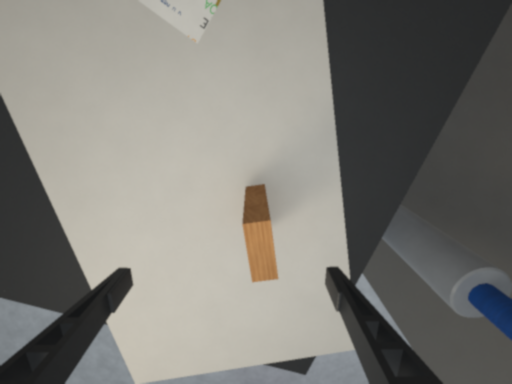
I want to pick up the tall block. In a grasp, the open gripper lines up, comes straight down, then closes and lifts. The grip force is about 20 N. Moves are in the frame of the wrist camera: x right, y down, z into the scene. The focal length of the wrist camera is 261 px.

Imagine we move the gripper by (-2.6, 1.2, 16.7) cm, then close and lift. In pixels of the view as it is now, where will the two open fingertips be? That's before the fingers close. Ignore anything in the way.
(181, 237) and (260, 237)

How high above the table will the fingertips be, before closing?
8.3 cm

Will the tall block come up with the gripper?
No
